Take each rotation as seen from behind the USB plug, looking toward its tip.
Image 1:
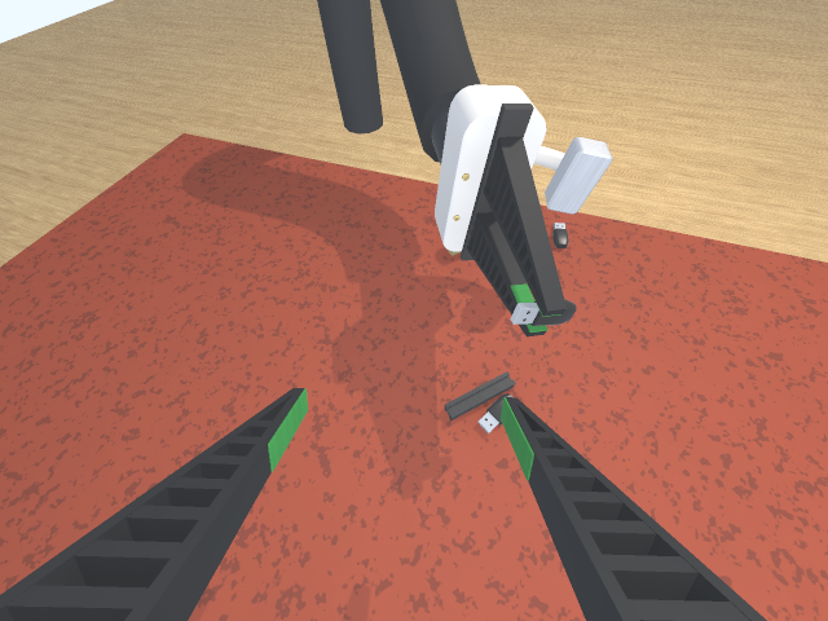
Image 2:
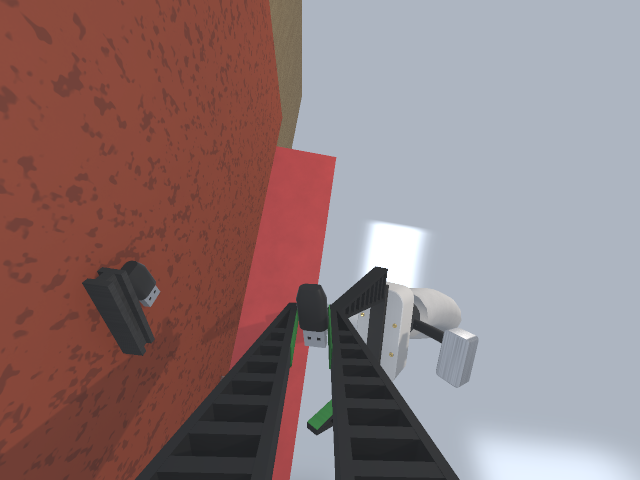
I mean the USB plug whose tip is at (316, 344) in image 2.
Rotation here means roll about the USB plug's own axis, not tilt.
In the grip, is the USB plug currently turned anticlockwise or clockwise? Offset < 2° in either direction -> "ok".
Clockwise
